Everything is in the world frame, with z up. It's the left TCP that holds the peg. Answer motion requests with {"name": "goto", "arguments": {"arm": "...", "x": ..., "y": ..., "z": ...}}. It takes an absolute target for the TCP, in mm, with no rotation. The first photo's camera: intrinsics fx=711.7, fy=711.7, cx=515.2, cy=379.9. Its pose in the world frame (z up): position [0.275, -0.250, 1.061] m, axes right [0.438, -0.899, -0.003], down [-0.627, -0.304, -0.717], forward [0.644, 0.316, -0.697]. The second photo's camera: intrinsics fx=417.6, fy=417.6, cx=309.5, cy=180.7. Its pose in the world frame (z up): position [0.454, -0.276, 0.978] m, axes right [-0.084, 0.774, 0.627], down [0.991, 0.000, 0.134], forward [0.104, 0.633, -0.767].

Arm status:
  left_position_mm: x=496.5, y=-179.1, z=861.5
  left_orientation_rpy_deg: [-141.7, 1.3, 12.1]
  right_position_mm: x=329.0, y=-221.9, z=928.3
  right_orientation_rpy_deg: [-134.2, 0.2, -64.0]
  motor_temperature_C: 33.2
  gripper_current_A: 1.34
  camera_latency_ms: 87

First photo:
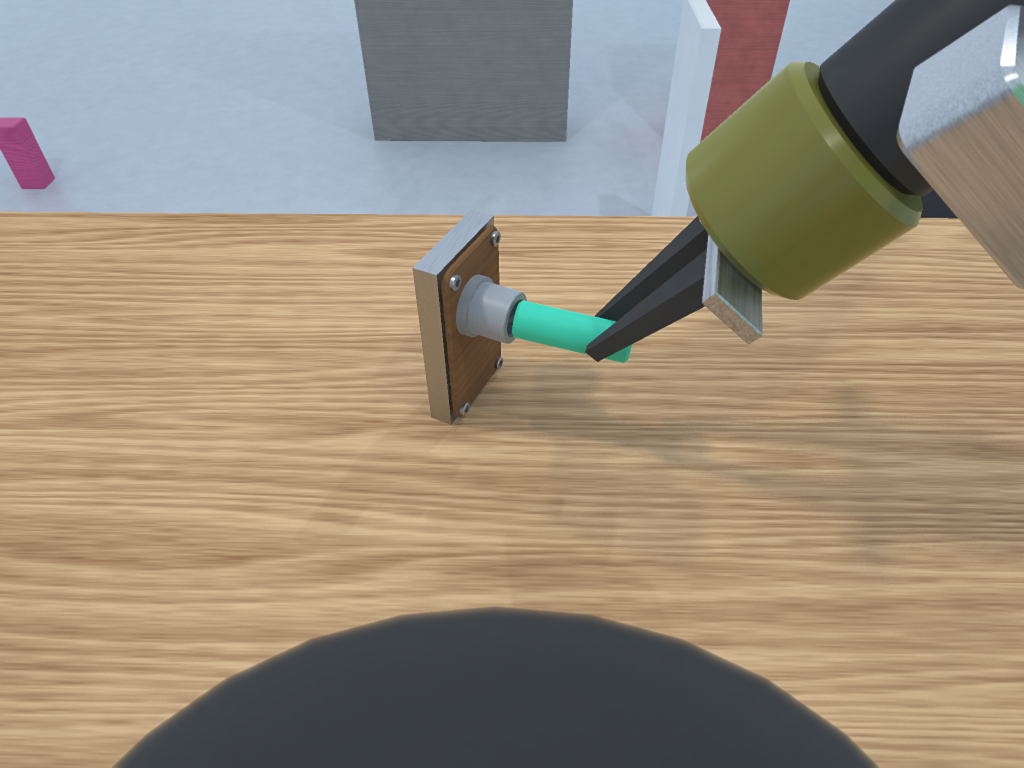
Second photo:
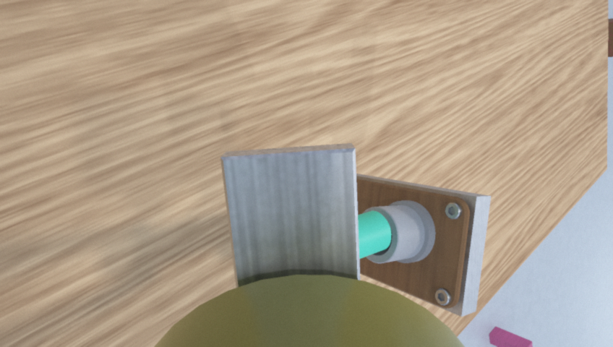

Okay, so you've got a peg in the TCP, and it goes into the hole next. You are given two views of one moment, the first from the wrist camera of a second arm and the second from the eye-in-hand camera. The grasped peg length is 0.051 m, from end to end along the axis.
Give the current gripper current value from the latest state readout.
1.34 A
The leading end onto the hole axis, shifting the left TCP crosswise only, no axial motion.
{"name": "goto", "arguments": {"arm": "left", "x": 499.7, "y": -179.1, "z": 858.5}}
